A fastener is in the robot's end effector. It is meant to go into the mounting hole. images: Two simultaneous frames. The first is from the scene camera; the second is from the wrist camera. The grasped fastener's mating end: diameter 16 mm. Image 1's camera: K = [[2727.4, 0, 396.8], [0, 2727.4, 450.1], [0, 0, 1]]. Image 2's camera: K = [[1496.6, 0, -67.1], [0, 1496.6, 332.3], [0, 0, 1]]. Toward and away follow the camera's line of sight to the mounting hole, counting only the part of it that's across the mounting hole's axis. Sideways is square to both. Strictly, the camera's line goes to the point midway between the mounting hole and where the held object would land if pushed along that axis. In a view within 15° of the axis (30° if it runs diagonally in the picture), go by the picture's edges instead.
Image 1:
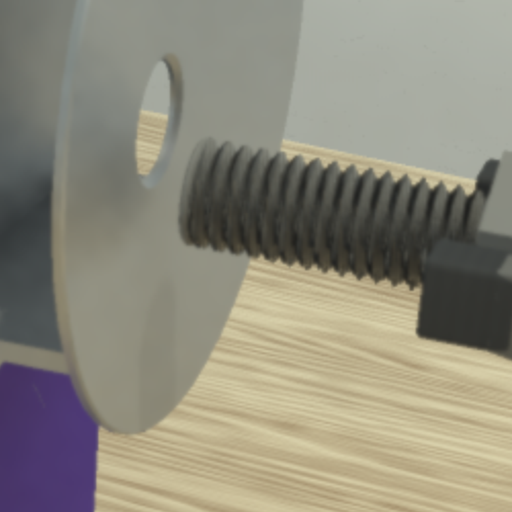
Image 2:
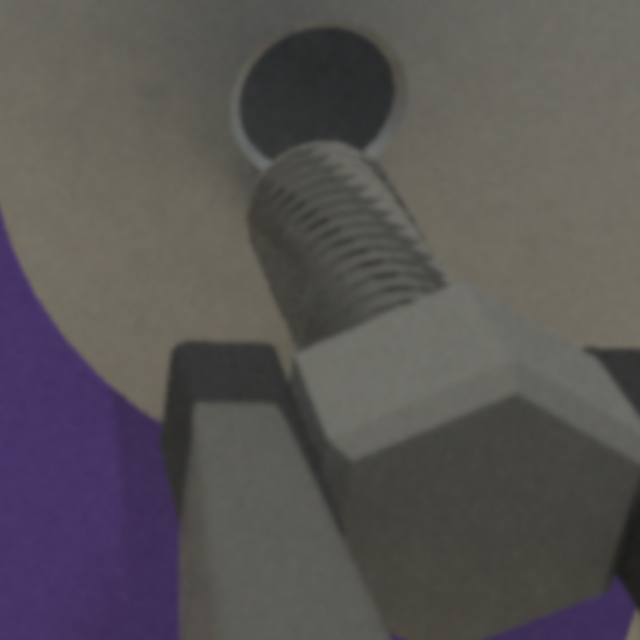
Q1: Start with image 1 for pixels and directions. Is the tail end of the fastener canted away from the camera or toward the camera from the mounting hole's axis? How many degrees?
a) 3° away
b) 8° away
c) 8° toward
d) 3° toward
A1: a

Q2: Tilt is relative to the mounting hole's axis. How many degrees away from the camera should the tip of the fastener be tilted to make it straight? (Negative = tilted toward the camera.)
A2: 3°

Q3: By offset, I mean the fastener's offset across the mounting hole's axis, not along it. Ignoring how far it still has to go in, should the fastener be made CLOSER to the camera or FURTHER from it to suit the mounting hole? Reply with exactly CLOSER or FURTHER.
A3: CLOSER

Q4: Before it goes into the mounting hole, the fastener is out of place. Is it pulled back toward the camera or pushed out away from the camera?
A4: Pushed out

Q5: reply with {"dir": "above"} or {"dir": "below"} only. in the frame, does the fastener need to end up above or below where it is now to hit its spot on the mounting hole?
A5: {"dir": "above"}
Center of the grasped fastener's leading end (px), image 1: [194, 191]
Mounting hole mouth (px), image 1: [160, 120]
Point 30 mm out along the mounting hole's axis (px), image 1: [366, 158]
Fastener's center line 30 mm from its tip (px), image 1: [400, 230]
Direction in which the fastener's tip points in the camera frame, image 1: [-0.97, -0.20, 0.15]
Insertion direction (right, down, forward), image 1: [-0.96, -0.20, 0.20]
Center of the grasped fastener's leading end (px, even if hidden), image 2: [316, 205]
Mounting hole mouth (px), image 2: [318, 104]
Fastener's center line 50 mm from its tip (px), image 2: [455, 481]
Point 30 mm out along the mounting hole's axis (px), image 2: [379, 223]
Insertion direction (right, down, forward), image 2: [0.04, -0.50, 0.87]
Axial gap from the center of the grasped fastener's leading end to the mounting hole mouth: 6 mm
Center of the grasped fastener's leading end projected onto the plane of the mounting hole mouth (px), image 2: [306, 184]
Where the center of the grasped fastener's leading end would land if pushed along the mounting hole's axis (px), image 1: [156, 184]

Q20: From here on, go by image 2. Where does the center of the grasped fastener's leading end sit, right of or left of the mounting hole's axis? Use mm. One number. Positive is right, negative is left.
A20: -5

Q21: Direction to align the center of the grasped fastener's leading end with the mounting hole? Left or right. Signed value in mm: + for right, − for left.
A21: 5
